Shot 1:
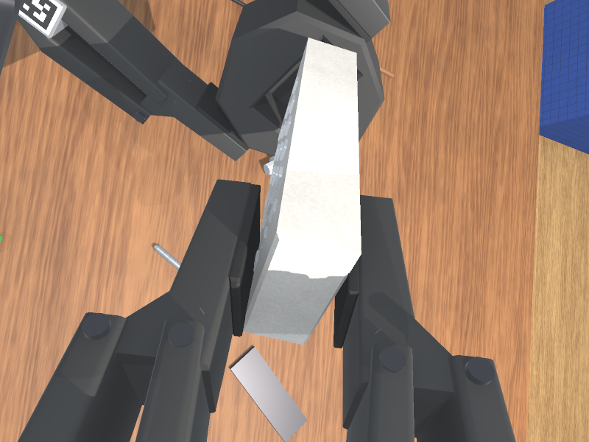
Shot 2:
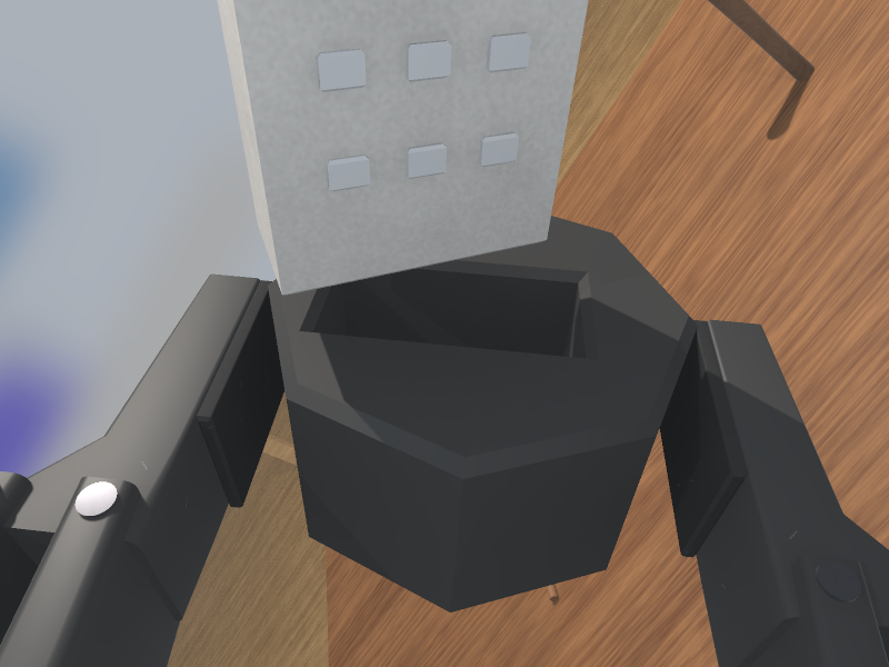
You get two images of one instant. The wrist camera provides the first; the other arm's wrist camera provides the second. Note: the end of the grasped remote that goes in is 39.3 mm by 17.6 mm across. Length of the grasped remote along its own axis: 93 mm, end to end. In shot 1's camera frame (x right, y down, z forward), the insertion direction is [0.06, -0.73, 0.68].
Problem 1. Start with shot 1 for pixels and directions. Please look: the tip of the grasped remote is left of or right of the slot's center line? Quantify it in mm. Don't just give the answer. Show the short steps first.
Tip at [315, 93], slot at [303, 92]
Gap along the axis ≈ 11.2 mm
Pushed straight in, it lands at [316, 78]
Its miss has a component of 12.2 px right
Scale that way ≈ 2.49 px/mm
Offset = 12.2 / 2.49 = 4.9 mm
So: right, 4.9 mm
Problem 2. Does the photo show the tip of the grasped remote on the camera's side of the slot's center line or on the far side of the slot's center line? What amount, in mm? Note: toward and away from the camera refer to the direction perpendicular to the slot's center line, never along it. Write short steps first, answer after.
Shot 1: tip at [315, 93], slot at [303, 92]
Shot 2: tip at [402, 237], slot at [454, 299]
Let g be the gap along the axis, d the offset away from shot 1's camera, and s the offset to the right in shot 1
s ≈ 4.9 mm
In shot 1 it looks -0.2 mm out along the axis: 0.51 g + 0.86 d - 0.02 s = -0.2
In shot 2 it looks 8.7 mm out along the axis: 0.8 g + 0.37 d + 0.47 s = 8.7
Solving: g = 11.1 mm, d = -6.7 mm
So: camera's side, 6.7 mm
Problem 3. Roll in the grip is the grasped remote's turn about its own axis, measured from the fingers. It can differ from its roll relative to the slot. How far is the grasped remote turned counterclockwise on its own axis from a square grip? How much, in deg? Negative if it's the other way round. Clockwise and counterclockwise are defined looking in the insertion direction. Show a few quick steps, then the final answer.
Across its tip, its midline runs from [295, 87] to [335, 99]
Square in the fingers, that would run from [295, 91] to [336, 95]
So it's rolled about 12° clockwise
So: -12
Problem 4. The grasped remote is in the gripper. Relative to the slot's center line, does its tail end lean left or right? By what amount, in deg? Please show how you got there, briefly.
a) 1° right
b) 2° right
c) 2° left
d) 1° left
Tip at [315, 93]
50 mm back along its center line: [306, 178]
If it were straight, that would be at [311, 181]
The difference has a component of 5.8 px left
At about 3.35 px/mm, that's 5.8 / 3.35 = 1.7 mm
Its tail end leans asin(1.7 / 50) = 2° that way, so its tip points right
So: c
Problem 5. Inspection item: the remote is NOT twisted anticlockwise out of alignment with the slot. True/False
False
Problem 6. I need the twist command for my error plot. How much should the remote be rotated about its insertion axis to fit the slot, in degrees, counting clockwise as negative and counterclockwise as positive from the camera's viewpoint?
-28°
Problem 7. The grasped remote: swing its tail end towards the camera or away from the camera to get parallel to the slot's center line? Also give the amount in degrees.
away, 2°
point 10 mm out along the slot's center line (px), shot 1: [302, 106]
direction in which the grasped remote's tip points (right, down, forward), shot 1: [0.09, -0.71, 0.70]
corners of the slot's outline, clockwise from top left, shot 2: [340, 254], [579, 275], [587, 351], [311, 325]
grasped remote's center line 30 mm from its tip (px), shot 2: [401, 25]
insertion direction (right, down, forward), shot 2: [-0.04, 0.77, 0.64]
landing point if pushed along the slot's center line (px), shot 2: [402, 297]
